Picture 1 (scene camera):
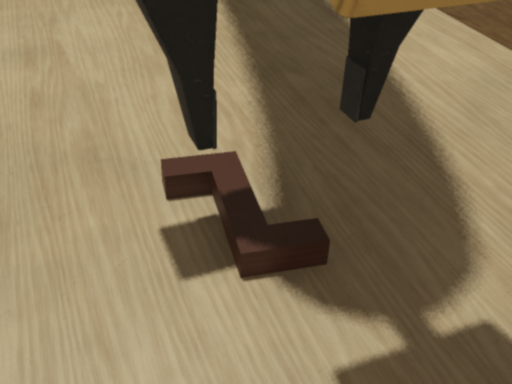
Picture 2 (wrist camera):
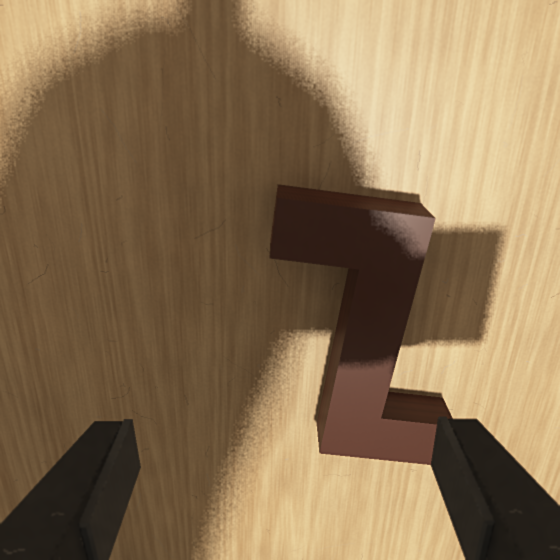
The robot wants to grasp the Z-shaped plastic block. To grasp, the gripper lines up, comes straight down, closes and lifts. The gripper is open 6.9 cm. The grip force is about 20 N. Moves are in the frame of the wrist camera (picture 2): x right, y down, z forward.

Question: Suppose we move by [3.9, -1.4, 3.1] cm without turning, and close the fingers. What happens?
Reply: It's held firmly, and lifts cleanly.

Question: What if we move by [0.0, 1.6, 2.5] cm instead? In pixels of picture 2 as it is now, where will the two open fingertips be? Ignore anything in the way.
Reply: [163, 469] and [405, 467]

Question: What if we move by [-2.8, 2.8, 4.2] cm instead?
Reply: [89, 487] and [305, 485]

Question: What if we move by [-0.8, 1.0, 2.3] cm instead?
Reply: [131, 452] and [378, 450]
